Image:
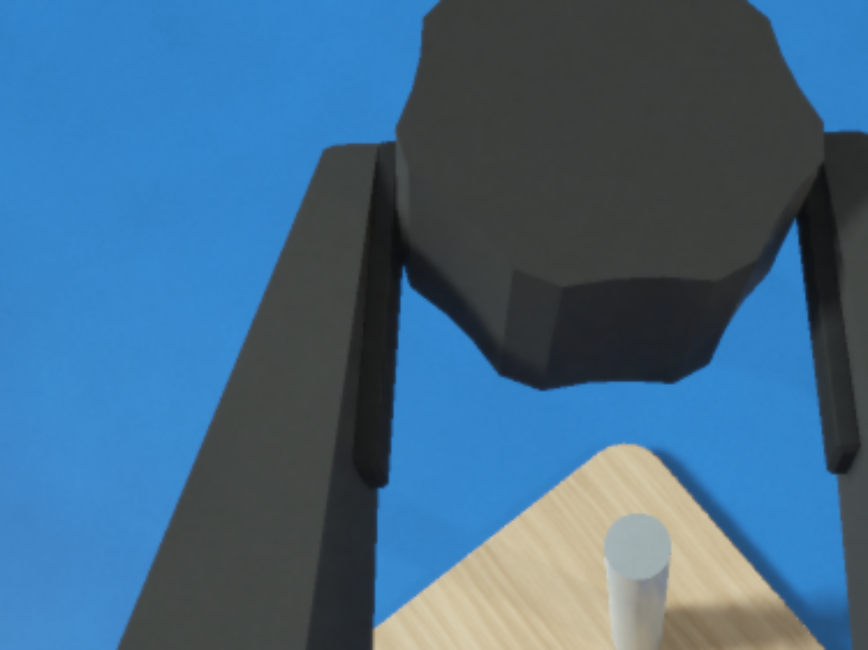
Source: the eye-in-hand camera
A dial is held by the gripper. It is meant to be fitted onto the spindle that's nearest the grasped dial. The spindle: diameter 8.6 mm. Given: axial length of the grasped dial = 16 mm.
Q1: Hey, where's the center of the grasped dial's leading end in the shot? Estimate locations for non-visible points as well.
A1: (587, 228)
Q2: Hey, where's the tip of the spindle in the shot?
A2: (637, 546)
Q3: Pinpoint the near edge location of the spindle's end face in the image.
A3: (639, 579)
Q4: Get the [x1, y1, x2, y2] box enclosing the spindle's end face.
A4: [604, 513, 671, 579]
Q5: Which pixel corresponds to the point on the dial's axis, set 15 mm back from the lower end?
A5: (612, 114)
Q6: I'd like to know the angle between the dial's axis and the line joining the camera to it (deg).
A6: 33.0°
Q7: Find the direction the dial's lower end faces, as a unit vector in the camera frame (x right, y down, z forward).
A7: [-0.14, 0.51, 0.85]
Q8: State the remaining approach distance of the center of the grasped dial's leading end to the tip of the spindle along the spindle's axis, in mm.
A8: Hard to tell from nearly end-on: about 65 to 82 mm. A side view would help.
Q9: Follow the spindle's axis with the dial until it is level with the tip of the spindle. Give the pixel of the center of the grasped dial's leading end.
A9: (606, 487)
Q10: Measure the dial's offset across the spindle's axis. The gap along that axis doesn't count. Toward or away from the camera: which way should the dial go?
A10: Toward the camera
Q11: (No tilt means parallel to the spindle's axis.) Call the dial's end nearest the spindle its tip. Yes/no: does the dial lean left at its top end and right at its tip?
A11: no
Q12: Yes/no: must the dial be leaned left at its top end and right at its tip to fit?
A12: yes
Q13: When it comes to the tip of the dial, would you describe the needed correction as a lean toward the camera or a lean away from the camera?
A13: Away
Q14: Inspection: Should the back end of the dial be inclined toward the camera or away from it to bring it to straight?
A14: The back end should be inclined 3.1° toward the camera.
